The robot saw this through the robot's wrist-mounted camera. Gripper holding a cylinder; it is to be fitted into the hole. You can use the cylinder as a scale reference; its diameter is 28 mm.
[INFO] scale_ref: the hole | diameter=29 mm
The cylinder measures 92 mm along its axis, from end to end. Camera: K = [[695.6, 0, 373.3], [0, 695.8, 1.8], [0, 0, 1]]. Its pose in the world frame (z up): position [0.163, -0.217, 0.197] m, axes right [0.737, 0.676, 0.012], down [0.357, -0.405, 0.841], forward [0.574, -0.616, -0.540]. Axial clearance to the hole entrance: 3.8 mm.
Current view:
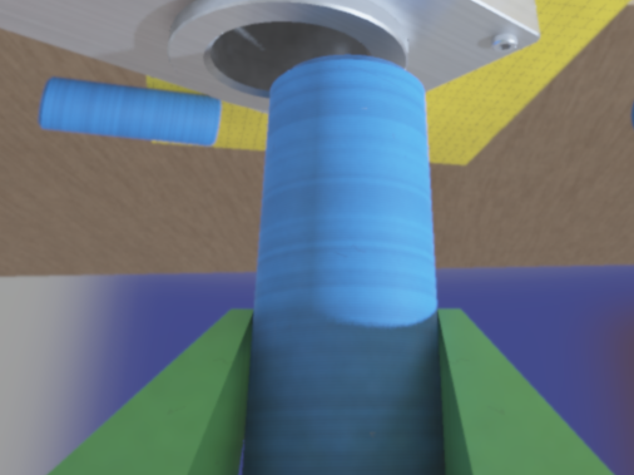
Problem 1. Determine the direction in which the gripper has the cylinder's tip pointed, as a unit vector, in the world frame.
[0.00, 0.00, -1.00]
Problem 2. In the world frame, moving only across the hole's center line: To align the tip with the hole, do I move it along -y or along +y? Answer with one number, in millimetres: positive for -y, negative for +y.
6.4
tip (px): (347, 85)
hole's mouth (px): (289, 64)
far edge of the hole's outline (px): (290, 98)
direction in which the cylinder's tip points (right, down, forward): [-0.01, -0.84, 0.54]
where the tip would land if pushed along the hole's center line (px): (347, 67)
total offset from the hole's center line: 10.8 mm
